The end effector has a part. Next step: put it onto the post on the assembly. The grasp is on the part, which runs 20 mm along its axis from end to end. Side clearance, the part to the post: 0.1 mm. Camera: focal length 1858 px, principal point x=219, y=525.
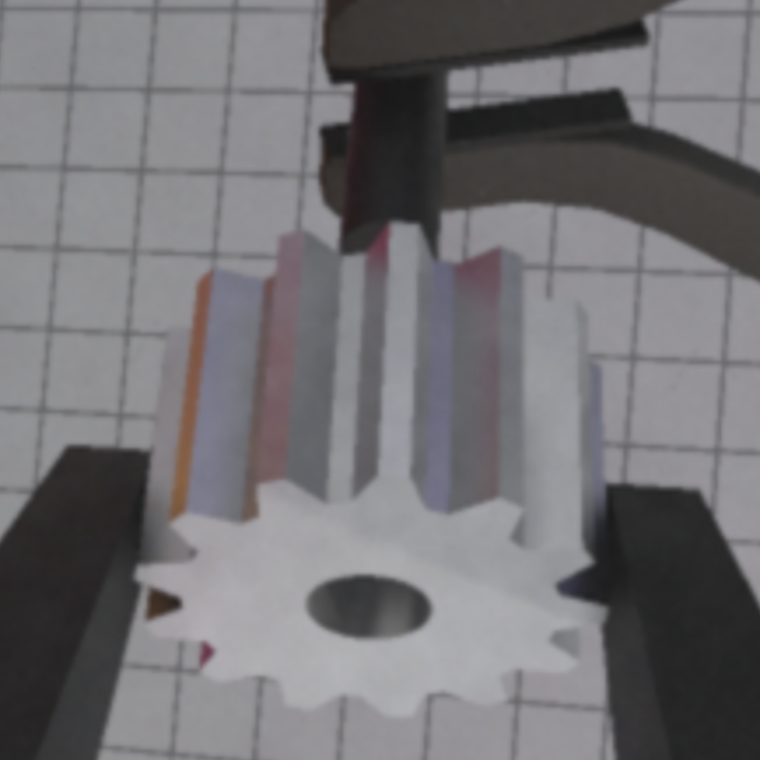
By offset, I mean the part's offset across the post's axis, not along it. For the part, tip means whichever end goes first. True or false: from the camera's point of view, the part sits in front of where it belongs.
True
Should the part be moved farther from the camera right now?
Yes
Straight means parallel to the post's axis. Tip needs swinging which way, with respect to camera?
Away from the camera.
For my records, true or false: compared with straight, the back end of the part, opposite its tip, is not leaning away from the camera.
False
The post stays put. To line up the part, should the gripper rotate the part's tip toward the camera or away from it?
Rotate the tip 2° away from the camera.
